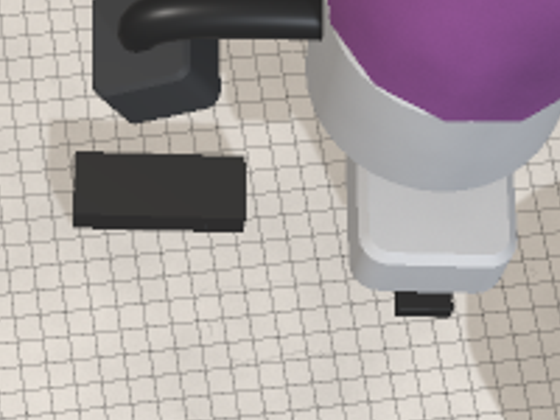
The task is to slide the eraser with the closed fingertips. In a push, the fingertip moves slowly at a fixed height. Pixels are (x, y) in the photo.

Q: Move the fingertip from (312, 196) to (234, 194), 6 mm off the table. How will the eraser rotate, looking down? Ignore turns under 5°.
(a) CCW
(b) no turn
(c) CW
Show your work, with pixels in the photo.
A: In the photo, it goes mostly left.
The center of mass is at (159, 192).
The push's line passes through the center of mass.
Pushing left, through the center of mass, slides it with almost no turn.
Answer: b
